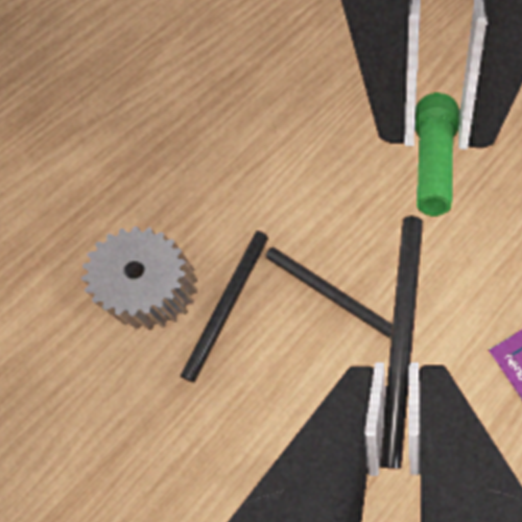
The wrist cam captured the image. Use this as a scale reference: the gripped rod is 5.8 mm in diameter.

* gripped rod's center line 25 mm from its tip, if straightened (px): (409, 306)
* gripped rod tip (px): (412, 220)

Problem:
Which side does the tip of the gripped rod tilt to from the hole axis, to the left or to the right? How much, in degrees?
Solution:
2.7° right

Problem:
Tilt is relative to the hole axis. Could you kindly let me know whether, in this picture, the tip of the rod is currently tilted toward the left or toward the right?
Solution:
The tip is tilted toward the right.

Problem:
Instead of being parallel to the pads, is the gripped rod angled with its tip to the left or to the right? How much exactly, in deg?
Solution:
5.5° right
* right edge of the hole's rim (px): (446, 206)

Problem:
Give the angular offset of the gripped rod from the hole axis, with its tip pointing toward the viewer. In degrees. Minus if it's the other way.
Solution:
7.6

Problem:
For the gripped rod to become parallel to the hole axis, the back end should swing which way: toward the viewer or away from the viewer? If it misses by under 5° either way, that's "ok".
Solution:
toward
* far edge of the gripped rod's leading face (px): (413, 225)
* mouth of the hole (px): (434, 206)
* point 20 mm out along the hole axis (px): (432, 275)
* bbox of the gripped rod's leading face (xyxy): [402, 214, 423, 225]
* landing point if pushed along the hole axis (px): (413, 213)
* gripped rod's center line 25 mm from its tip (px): (404, 310)
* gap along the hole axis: 2.0 mm

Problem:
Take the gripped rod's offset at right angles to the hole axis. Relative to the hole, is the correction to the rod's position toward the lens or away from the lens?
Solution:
Toward the lens

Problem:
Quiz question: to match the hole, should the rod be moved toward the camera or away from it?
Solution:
Toward it
